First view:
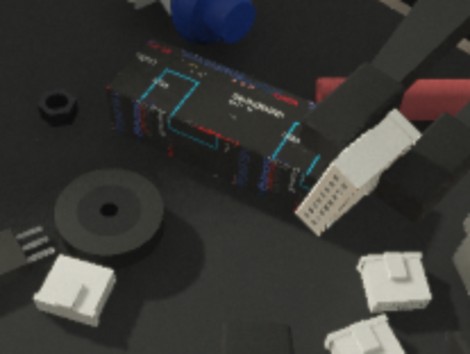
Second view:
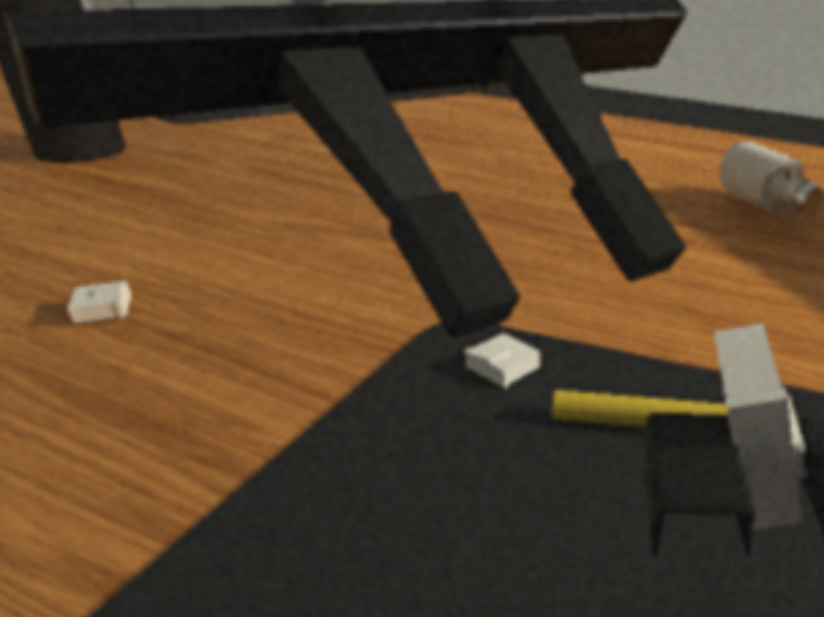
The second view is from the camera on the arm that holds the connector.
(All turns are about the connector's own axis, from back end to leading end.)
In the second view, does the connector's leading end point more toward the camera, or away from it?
Away

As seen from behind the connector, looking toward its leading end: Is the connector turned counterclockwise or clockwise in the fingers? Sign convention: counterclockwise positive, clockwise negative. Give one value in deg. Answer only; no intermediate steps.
14.8
